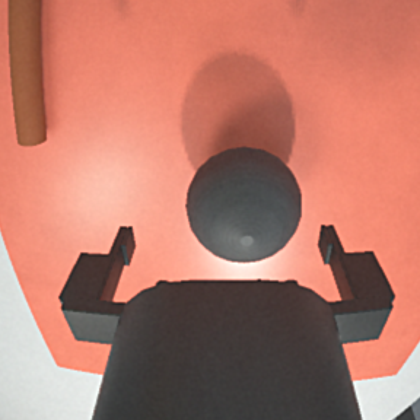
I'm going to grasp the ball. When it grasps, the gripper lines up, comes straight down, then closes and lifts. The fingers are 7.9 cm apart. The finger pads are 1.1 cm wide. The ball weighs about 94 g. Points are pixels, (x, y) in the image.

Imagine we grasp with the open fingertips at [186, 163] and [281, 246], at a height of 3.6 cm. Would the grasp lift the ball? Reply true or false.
true
